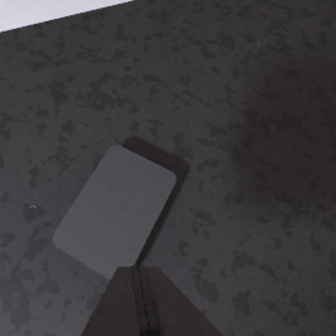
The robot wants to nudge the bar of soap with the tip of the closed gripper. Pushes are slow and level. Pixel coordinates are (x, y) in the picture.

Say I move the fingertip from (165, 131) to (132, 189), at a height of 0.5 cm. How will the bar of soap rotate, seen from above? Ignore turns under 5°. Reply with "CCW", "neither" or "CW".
neither
